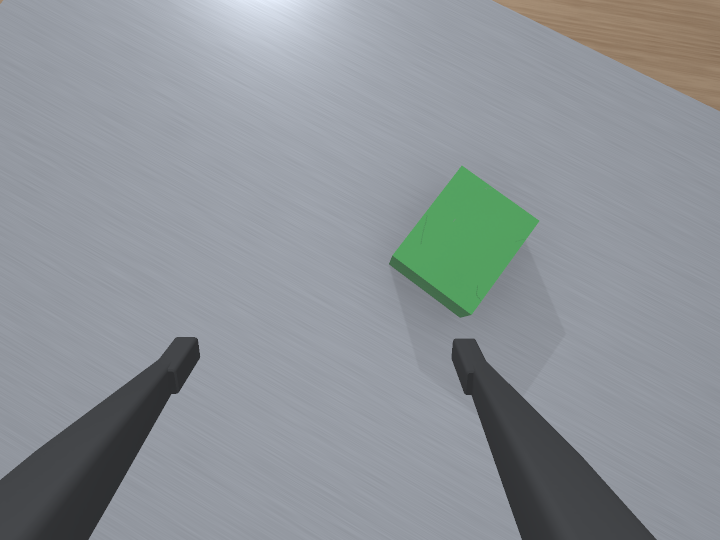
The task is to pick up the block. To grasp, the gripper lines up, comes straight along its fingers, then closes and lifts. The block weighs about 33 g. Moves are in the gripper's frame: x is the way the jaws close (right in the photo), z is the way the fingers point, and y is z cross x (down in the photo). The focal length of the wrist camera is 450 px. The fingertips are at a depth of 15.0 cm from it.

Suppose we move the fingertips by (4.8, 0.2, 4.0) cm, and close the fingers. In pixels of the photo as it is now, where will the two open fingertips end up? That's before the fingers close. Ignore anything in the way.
(345, 302) and (545, 303)

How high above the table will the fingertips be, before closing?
0.8 cm

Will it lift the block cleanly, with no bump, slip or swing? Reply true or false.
false

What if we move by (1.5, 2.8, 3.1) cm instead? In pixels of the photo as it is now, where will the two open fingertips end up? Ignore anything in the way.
(268, 369) and (468, 370)
